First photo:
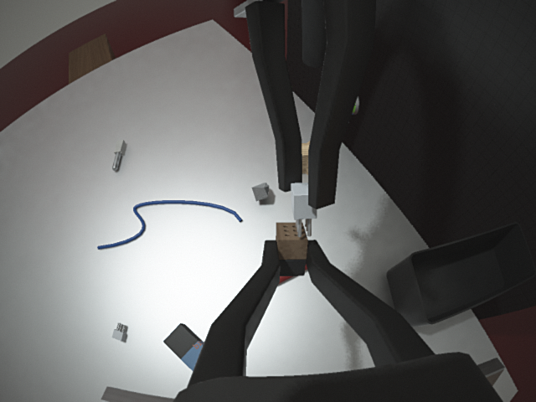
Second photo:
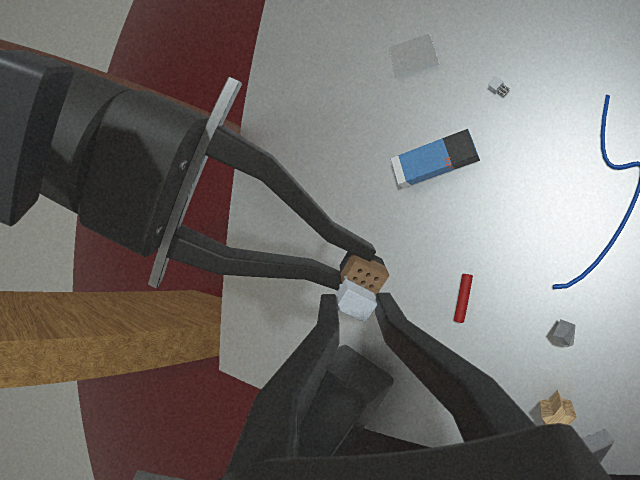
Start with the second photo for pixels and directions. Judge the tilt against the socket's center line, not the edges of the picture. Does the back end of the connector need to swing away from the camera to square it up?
Yes

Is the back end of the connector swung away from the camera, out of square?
No

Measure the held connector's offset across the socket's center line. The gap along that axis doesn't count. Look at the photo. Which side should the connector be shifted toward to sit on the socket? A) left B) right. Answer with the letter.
B

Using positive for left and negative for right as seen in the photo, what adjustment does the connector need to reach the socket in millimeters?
-8 mm

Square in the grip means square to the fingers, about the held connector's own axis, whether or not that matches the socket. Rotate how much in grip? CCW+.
+30°
